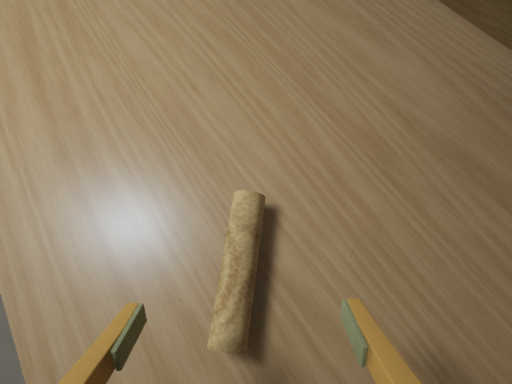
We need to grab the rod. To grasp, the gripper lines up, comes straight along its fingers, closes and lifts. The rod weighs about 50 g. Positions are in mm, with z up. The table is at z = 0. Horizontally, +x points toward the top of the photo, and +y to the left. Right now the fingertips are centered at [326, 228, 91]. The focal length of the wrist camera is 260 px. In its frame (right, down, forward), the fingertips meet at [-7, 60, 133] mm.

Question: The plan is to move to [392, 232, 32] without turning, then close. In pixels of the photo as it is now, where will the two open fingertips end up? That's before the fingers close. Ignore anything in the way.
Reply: [183, 218] and [305, 215]

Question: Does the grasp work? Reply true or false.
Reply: false
